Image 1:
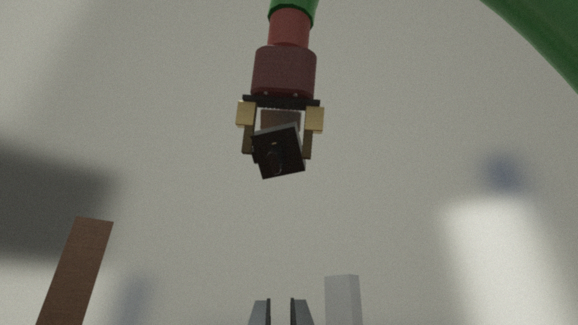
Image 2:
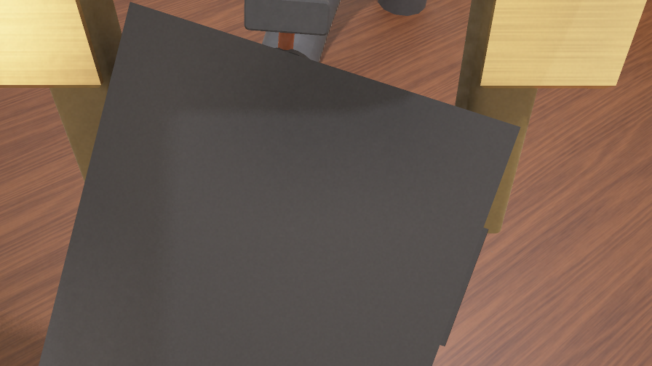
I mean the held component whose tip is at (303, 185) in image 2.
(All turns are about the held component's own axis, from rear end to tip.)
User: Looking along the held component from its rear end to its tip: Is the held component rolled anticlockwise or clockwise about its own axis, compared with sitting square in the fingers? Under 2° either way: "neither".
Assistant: clockwise
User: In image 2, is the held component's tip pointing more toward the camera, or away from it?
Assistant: away
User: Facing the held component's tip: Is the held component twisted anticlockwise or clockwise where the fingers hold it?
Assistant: anticlockwise
